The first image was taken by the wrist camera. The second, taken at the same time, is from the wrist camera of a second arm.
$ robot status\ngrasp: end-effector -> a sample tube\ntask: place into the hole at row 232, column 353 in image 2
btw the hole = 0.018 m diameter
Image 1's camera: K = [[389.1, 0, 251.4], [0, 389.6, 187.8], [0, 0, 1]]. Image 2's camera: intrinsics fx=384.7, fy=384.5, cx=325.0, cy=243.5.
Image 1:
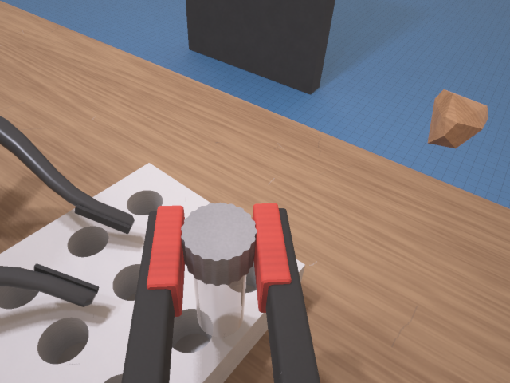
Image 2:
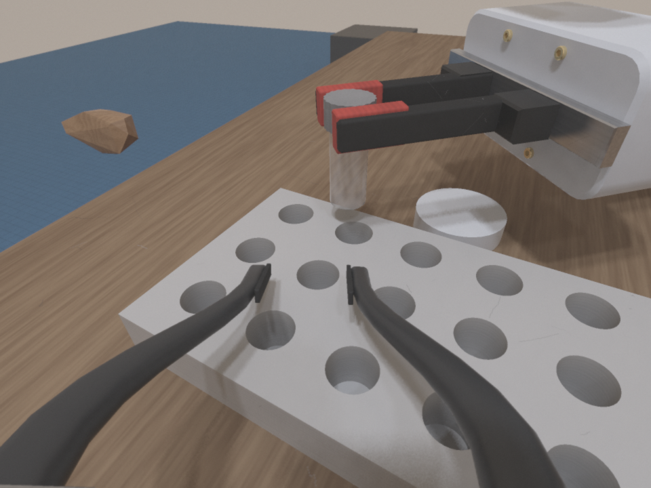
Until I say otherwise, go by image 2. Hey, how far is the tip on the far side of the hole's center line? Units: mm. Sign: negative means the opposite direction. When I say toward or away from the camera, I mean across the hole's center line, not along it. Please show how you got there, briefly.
Image 2: tip at (347, 201), hole at (353, 232)
Image 1: tip at (220, 316), hole at (189, 330)
Let g be the gap along the axis, d the offset away from image 2's camera, and s the offset to the right in image 2
s ≈ -3.3 mm
In image 2 it looks 15.0 mm out along the axis: 0.8 g + 0.6 d + 0.01 s = 15.0
In image 1 it looks 11.8 mm across the axis (right is positive): 0.9 d - 0.44 s = 11.8
Solving: g = 10.2 mm, d = 11.5 mm
Answer: +11.5
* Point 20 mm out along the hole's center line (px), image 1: (186, 303)
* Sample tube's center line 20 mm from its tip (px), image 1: (220, 286)
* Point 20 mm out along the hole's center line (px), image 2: (355, 196)
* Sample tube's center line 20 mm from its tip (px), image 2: (348, 163)
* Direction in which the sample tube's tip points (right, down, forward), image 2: [0.02, 0.78, 0.63]
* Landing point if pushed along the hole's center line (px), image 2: (347, 218)
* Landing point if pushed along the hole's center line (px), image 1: (221, 328)
